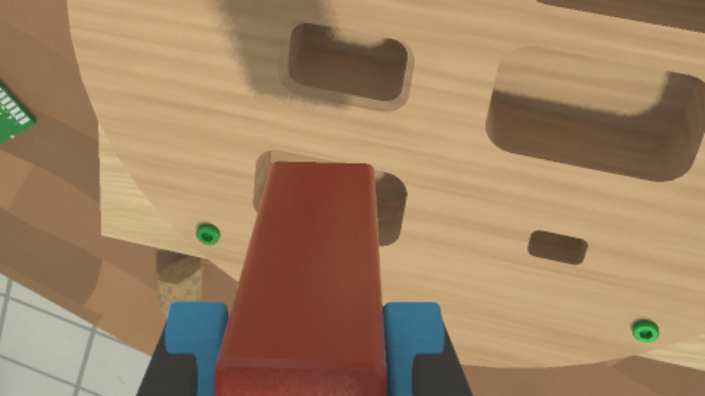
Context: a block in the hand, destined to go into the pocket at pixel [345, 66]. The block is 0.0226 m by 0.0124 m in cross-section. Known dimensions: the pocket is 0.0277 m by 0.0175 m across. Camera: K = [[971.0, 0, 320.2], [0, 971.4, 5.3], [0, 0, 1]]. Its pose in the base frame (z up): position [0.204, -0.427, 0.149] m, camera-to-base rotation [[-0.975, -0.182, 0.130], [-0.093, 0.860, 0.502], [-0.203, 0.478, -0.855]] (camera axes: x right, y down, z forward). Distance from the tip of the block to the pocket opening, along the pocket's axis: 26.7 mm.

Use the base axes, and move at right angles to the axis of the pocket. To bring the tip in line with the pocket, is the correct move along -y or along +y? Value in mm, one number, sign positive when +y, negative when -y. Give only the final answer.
-14.4
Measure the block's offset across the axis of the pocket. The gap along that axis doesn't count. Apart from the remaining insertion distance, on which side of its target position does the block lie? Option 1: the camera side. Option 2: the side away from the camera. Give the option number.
2
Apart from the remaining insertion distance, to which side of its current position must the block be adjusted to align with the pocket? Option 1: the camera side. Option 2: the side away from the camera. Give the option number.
1
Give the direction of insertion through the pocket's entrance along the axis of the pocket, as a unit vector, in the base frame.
[0.00, 0.00, -1.00]
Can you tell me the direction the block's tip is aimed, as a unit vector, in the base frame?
[0.12, 0.36, -0.92]
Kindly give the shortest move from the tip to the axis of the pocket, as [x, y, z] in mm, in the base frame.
[1.4, -14.4, 0.0]
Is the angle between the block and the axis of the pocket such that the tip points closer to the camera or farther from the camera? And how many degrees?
Farther, 22°
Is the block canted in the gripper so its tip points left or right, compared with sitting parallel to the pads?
Right
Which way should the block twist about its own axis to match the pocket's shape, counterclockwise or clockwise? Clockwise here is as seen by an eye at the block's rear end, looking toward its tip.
Clockwise
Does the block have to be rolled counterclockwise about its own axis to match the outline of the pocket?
No
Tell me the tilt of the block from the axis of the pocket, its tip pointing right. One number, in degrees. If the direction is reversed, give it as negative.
-4
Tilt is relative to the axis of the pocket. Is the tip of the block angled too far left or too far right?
Too far left
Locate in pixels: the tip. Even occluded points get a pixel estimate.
(321, 188)
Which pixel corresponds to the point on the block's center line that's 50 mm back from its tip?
(311, 291)
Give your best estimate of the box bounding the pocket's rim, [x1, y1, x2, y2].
[286, 27, 405, 105]
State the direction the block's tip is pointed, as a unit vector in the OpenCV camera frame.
[0.04, -0.15, 0.99]
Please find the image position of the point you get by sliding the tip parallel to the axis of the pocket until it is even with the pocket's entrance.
(344, 117)
